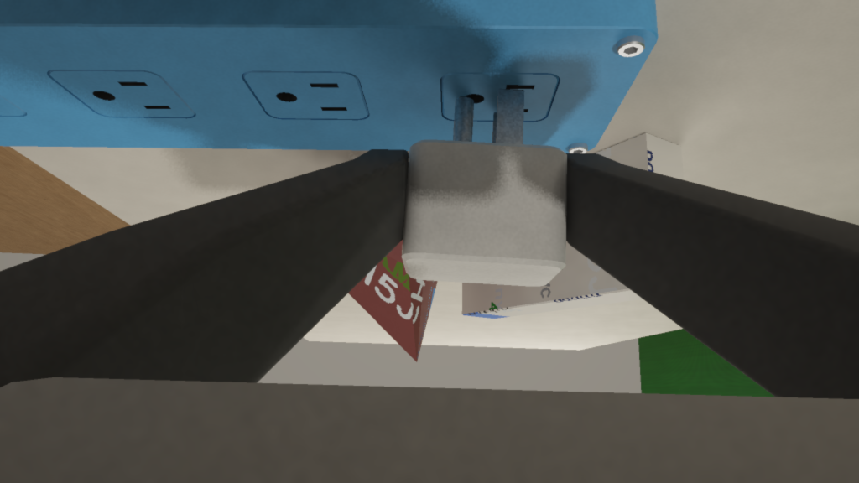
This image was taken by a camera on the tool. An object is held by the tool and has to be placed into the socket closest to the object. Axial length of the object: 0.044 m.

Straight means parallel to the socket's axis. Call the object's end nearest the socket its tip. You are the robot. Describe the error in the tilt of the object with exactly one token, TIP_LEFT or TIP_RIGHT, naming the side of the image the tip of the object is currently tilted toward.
TIP_RIGHT
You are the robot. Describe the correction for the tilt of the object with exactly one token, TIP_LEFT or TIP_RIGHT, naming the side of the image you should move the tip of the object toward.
TIP_LEFT
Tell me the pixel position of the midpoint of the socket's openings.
[497, 99]
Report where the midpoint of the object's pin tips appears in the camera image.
[487, 100]
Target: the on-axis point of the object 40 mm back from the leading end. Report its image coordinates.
[481, 255]
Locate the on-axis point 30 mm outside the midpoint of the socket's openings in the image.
[497, 212]
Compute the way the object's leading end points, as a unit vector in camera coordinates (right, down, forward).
[0.06, -0.97, 0.24]
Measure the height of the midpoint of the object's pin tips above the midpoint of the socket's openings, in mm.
0.4 mm
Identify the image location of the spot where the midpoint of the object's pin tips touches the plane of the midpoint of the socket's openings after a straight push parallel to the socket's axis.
[487, 99]
